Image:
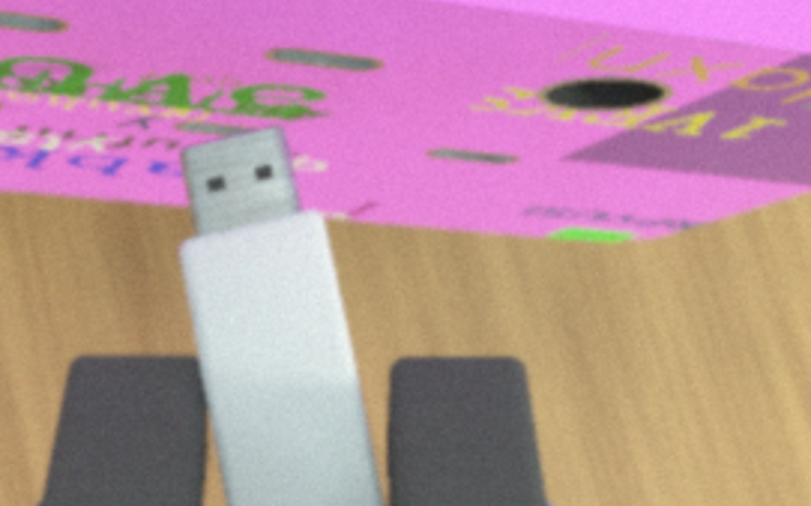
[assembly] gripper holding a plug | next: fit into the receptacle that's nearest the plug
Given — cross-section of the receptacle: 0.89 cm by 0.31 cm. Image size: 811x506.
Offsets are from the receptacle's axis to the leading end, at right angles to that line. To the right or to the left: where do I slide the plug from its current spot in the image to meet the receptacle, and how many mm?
To the right, 7.0 mm
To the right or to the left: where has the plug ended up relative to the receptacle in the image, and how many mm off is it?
To the left, 7.0 mm
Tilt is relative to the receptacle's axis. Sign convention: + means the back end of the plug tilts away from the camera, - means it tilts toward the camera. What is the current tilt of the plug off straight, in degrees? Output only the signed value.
+5
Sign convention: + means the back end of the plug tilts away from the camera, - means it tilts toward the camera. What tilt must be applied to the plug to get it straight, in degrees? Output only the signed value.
-5
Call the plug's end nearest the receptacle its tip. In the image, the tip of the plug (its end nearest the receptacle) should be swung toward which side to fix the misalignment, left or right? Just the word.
right
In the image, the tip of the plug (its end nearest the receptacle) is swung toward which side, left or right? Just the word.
left
